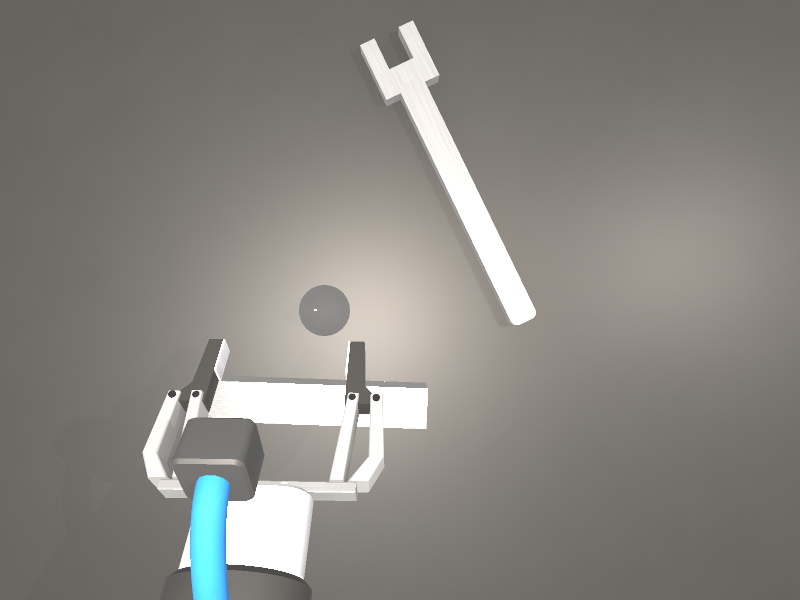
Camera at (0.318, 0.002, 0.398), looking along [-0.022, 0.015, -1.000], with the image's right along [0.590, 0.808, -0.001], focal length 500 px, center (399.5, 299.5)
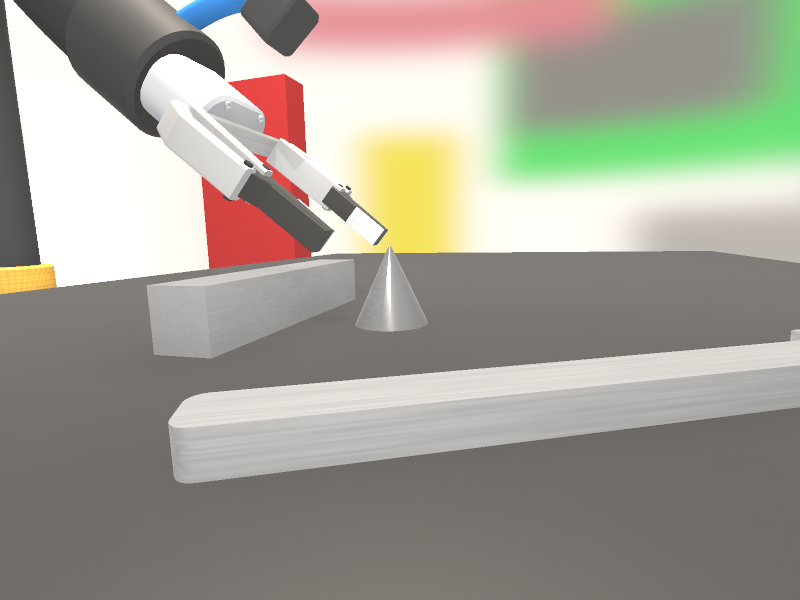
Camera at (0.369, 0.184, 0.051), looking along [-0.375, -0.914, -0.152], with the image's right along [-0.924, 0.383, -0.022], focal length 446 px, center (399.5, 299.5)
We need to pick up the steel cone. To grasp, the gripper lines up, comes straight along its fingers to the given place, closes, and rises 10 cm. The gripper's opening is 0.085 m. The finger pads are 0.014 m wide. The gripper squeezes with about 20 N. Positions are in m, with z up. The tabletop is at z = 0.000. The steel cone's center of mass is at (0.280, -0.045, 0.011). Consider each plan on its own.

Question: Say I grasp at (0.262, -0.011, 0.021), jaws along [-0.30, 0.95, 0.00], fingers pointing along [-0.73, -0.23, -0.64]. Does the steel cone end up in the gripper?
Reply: No.

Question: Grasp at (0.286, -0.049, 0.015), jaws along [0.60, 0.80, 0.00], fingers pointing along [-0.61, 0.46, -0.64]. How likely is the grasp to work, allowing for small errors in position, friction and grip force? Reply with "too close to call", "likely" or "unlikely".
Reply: unlikely
